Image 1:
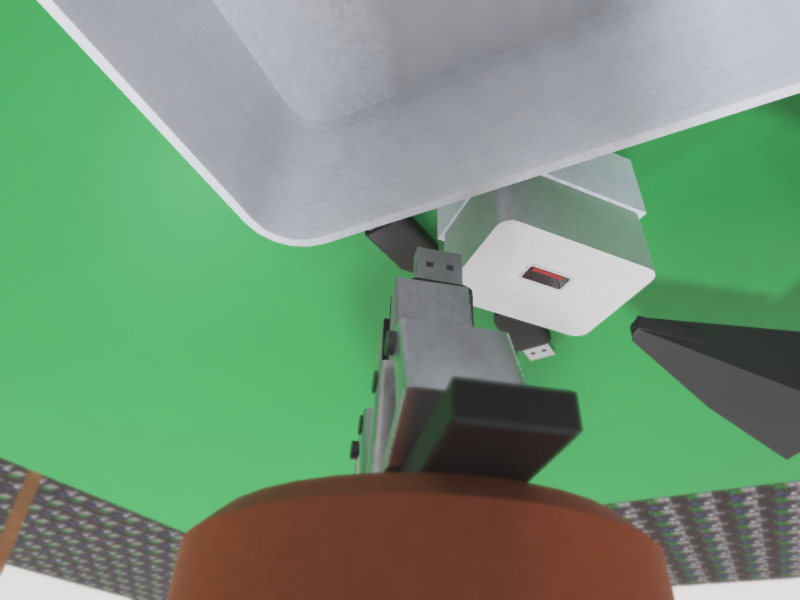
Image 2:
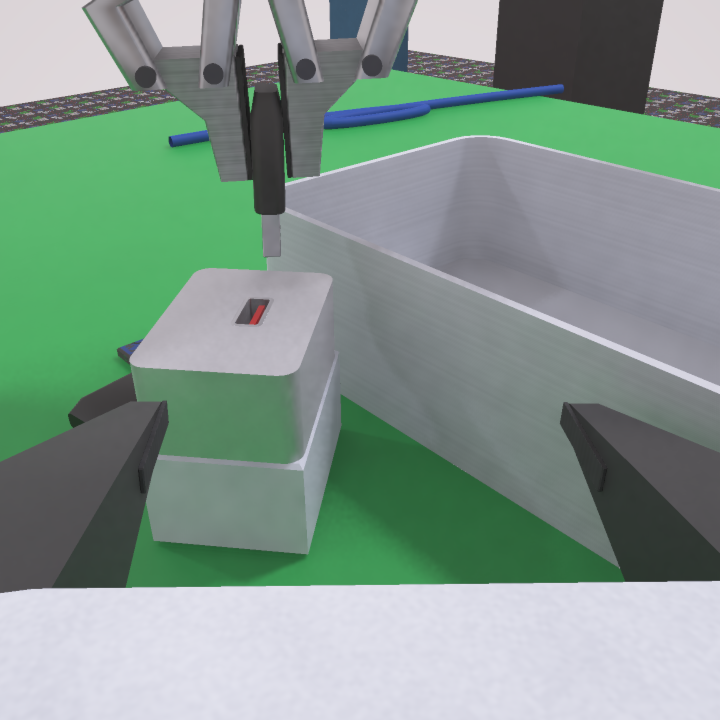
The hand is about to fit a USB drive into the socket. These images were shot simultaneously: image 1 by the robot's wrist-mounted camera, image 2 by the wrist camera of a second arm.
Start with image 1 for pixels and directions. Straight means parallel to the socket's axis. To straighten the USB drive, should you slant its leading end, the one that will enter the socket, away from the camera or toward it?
toward
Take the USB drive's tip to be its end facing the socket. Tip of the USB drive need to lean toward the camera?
Yes
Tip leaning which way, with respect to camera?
Away from the camera.
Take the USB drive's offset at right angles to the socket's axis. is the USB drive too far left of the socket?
yes
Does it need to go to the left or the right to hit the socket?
right
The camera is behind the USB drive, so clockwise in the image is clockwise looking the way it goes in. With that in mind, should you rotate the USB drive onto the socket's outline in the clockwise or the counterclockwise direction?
Rotate it in the clockwise direction.
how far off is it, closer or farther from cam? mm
closer, 15 mm
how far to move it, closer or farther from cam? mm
farther, 15 mm
